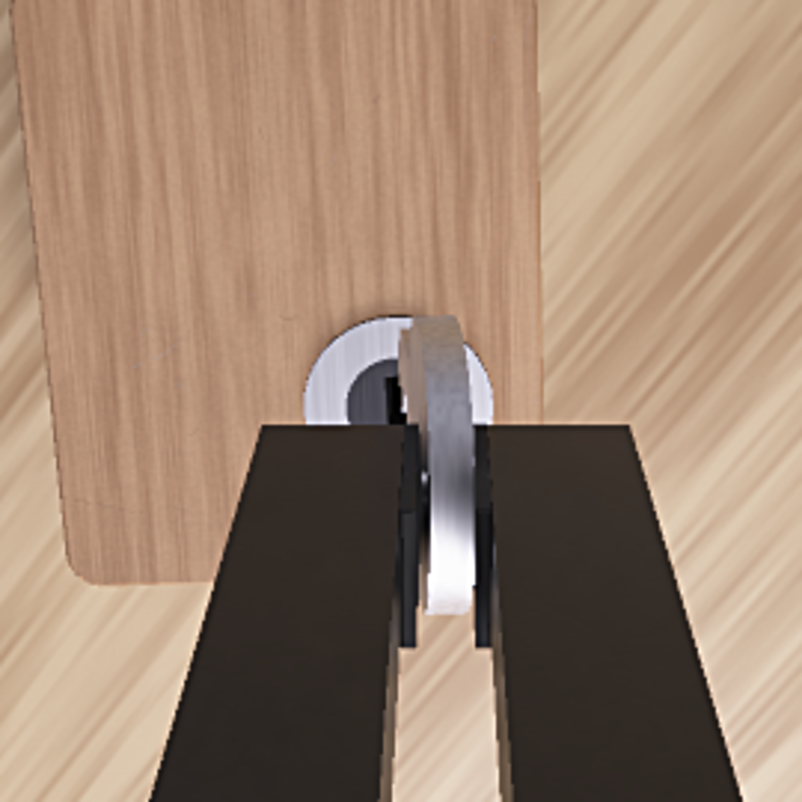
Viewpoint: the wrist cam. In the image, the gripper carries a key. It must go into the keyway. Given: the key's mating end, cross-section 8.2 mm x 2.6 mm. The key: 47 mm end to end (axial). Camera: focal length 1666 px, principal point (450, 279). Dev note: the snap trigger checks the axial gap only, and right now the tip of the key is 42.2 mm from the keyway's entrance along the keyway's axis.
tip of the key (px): (410, 357)
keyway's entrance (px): (398, 407)
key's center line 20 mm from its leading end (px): (425, 414)
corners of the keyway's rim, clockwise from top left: (384, 376), (409, 375), (412, 438), (387, 439)
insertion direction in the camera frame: [0.00, -0.28, 0.96]
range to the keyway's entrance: 22.5 cm
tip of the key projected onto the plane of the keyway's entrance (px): (416, 253)
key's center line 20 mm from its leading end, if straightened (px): (406, 425)

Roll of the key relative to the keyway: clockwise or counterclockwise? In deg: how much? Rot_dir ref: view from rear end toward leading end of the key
2° clockwise

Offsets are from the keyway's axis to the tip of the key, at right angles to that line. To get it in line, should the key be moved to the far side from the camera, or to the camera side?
To the far side from the camera, 21.6 mm.

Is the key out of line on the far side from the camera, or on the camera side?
On the camera side, 21.6 mm.

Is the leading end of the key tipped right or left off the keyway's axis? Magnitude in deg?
5° left

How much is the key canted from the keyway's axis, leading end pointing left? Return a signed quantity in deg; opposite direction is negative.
+5

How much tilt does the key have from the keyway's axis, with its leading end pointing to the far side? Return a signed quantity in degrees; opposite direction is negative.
+4

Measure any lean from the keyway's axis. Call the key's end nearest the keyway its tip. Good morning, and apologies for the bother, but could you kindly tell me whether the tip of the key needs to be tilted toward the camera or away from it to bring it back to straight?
Toward
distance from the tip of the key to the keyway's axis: 21.7 mm
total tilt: 6°
